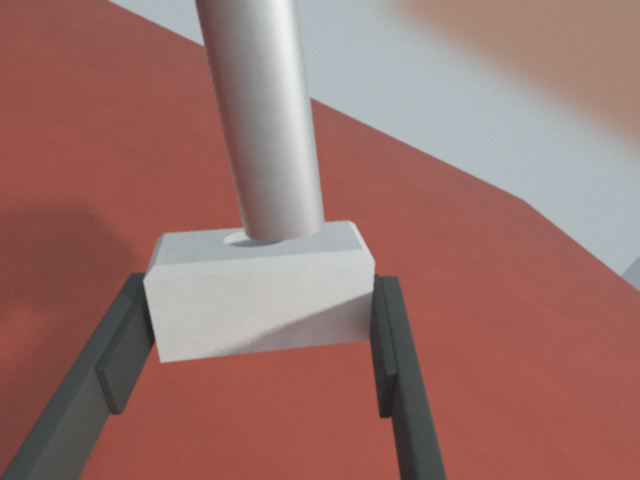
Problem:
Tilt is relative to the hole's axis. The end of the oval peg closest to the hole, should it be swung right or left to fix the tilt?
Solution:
It should be swung left.

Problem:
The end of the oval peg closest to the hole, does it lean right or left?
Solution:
It leans right.

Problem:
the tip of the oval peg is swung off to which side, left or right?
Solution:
right

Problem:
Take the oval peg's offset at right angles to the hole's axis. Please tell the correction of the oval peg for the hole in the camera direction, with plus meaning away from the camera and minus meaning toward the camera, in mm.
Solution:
+23 mm

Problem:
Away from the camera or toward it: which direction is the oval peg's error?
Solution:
Toward the camera.

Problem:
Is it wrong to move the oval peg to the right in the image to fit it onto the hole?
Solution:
Yes

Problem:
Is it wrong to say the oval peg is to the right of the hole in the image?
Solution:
No

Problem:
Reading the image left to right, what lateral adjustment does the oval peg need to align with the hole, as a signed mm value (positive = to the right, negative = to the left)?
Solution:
-6 mm

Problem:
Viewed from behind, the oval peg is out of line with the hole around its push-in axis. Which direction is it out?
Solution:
Clockwise

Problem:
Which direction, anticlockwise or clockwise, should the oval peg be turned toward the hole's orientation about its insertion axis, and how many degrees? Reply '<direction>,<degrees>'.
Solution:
anticlockwise,10

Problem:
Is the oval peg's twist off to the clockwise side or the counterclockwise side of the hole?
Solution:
clockwise
